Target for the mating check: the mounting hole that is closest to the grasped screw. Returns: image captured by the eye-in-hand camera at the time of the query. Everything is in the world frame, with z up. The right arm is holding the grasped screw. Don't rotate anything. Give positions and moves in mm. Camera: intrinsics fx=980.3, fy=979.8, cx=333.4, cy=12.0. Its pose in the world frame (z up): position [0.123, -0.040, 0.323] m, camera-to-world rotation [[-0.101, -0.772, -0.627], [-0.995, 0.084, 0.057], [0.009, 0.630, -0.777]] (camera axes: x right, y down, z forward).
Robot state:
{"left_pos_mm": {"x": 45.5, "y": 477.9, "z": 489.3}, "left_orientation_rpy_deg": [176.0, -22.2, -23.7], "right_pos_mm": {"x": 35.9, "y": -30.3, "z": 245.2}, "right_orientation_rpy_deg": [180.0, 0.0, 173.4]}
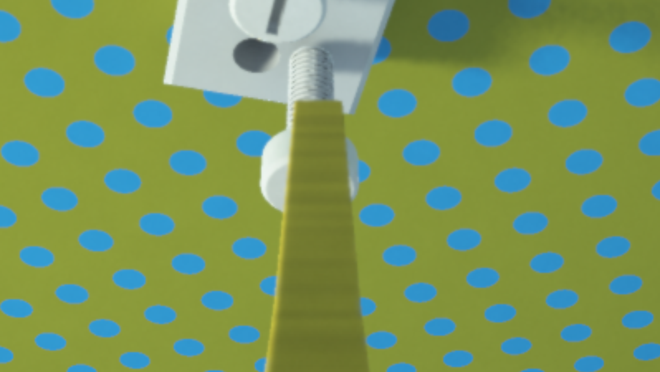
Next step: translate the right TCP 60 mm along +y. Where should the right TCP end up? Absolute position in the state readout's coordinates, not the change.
{"x": 35.9, "y": 29.7, "z": 245.2}
